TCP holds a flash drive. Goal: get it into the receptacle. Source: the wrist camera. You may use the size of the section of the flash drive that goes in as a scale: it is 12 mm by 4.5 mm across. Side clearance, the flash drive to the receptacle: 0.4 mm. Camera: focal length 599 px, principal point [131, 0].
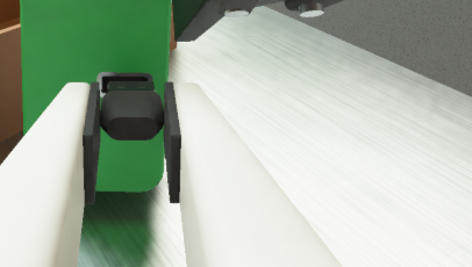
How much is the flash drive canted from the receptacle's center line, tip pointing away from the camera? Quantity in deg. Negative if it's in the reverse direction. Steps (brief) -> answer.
If it were straight, the flash drive would be seen about 24° from end-on
It's seen about 17° from end-on
Its rear end leans 24 - 17 = 7° towards the camera, so its tip points away from the camera
Answer: +7
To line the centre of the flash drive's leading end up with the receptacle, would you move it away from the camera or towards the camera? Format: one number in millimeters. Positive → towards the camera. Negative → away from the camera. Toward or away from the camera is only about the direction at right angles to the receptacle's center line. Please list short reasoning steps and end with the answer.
Tip at [131, 89], receptacle at [124, 85]
Gap along the axis ≈ 2.0 mm
Pushed straight in, it lands at [131, 86]
Its miss has a component of 0.8 px away from the camera
Scale that way ≈ 3.39 px/mm
Offset = 0.8 / 3.39 = 0.2 mm
Answer: +0.2
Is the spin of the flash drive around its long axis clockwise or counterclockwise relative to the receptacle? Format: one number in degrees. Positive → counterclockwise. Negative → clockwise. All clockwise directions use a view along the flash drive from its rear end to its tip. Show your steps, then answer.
Across its tip, its midline runs from [108, 89] to [153, 89]
Matched to the receptacle, that would run from [108, 88] to [153, 89]
So it's rolled about 1° counterclockwise
Answer: +1
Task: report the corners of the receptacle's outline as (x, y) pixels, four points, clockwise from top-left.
[101, 75], [148, 76], [147, 94], [101, 93]
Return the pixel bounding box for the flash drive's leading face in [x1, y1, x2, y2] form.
[108, 81, 153, 97]
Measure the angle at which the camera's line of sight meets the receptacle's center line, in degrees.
24
